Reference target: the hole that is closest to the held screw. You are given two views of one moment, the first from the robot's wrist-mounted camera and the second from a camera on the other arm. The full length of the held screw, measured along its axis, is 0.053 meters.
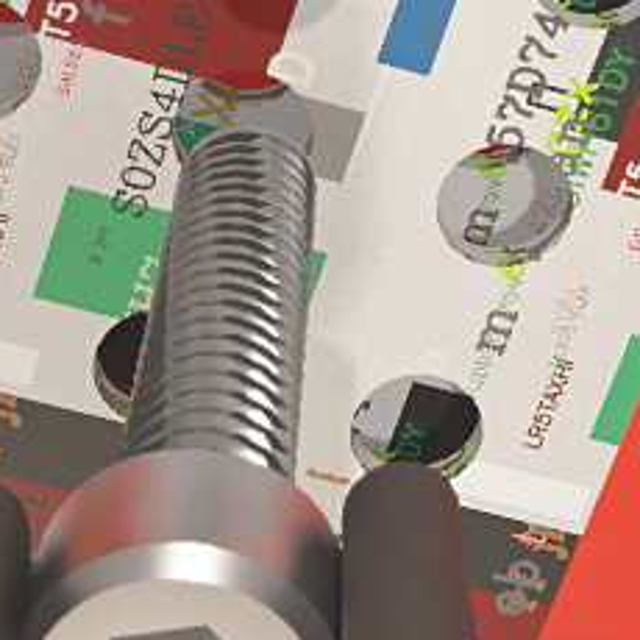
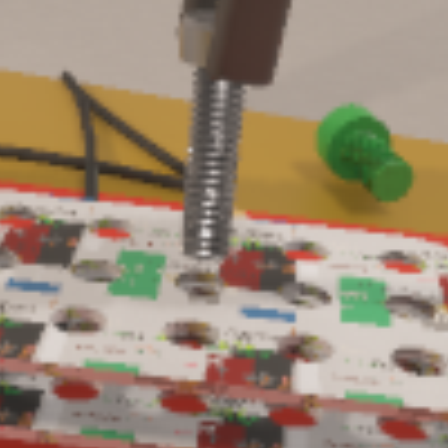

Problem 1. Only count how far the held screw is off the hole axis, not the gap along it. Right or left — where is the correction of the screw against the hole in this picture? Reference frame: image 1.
Left

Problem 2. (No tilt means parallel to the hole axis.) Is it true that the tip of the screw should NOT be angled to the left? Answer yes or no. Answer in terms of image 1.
no

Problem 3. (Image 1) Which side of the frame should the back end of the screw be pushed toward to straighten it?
Right
